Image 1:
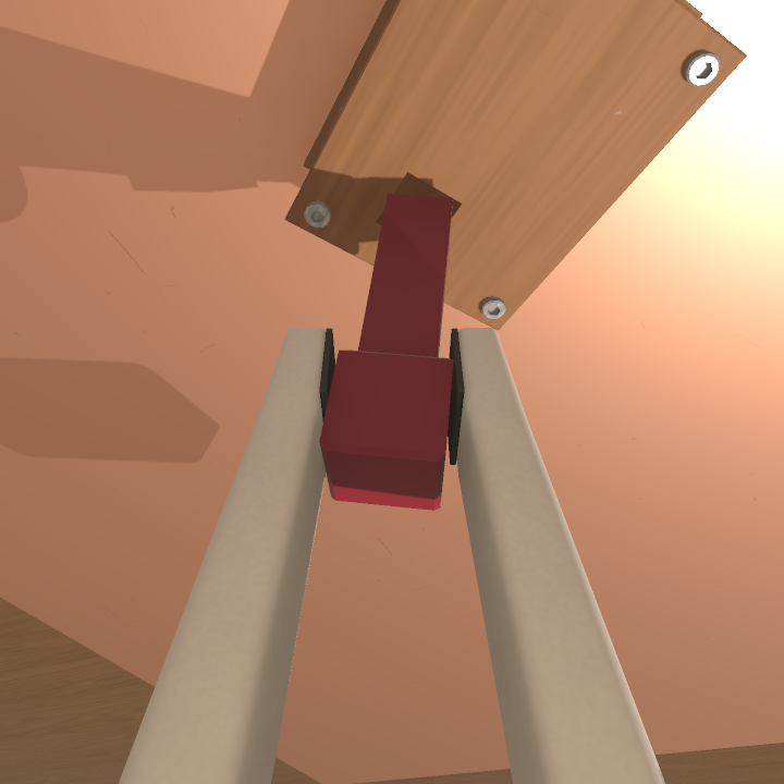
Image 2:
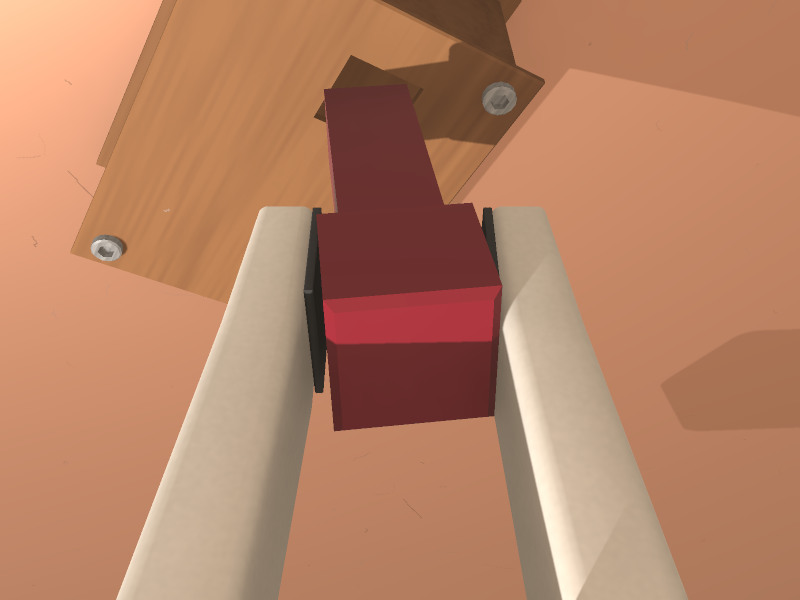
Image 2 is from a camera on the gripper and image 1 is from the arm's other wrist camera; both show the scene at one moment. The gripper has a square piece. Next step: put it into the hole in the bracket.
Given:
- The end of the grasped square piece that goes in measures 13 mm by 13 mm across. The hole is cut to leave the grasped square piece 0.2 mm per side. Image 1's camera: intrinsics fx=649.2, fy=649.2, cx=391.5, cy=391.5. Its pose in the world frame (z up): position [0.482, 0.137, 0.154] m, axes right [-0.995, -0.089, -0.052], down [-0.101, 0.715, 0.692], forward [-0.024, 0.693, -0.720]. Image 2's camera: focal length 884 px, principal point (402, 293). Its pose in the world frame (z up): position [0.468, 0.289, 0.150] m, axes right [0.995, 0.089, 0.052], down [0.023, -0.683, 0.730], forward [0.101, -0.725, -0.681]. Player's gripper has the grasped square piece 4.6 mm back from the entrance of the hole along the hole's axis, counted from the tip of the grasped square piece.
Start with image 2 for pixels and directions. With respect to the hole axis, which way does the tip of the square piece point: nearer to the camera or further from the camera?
Further

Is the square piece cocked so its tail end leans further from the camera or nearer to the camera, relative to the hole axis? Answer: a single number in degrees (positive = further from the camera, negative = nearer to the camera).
-11

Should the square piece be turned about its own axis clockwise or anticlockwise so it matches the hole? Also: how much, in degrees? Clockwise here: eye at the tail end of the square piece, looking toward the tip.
Clockwise, 30°

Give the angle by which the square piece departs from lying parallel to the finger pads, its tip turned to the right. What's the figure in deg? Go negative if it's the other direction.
-7

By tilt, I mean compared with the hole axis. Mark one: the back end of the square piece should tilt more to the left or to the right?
left

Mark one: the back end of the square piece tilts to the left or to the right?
right

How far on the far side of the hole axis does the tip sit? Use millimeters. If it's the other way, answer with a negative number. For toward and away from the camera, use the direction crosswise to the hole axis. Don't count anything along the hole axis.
0.8

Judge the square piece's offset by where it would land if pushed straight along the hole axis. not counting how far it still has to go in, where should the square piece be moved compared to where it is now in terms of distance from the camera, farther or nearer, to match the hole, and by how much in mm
nearer, 0.8 mm
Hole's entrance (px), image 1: (418, 213)
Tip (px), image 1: (419, 220)
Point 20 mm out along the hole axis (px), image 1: (415, 265)
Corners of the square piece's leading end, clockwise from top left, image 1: (387, 192), (453, 196), (449, 246), (388, 242)
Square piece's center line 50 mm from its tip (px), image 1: (391, 425)
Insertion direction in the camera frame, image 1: [0.05, -0.69, 0.72]
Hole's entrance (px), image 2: (368, 103)
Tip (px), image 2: (366, 124)
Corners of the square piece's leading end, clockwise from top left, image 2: (323, 88), (406, 83), (407, 157), (329, 163)
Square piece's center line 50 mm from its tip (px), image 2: (403, 308)
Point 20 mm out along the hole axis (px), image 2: (371, 182)
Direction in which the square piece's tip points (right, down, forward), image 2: [-0.12, -0.58, 0.81]
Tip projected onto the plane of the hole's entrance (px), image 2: (366, 107)
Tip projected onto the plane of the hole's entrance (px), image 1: (420, 209)

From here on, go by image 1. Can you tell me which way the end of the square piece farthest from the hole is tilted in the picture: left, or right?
Left

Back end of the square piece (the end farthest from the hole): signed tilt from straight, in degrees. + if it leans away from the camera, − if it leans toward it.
11°

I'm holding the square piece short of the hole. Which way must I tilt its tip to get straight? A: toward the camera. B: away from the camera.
B
